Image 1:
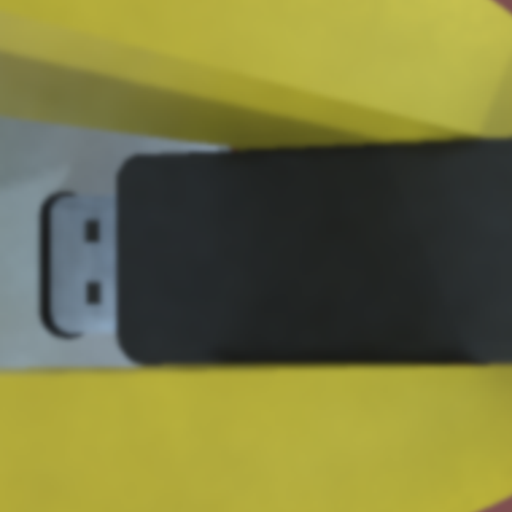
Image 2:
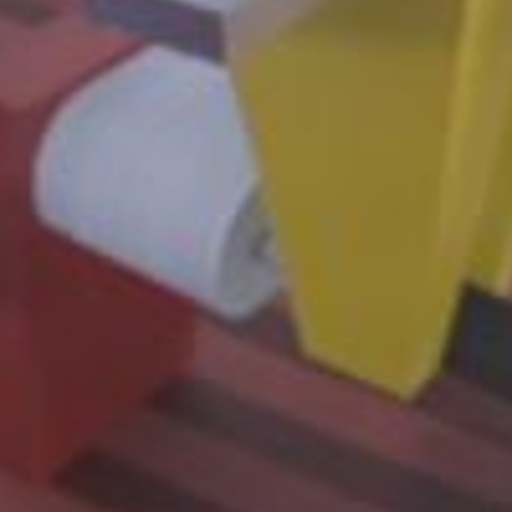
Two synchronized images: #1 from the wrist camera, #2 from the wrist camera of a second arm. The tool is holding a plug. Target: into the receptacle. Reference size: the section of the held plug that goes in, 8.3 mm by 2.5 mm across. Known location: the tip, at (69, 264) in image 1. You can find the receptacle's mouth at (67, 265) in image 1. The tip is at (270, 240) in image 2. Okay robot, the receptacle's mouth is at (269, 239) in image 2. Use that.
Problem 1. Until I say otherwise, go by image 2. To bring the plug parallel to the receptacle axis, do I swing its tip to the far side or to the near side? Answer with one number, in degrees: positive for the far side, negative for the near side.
0
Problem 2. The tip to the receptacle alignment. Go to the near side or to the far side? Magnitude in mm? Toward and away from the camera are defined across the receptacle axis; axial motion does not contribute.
0.0 mm
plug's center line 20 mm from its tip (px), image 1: (350, 257)
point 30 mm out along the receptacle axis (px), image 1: (500, 258)
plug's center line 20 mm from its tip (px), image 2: (396, 298)
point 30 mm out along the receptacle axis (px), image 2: (460, 328)
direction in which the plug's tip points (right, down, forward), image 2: [-0.72, -0.32, 0.62]
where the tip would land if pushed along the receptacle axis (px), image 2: (269, 239)
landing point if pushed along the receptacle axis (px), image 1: (67, 264)
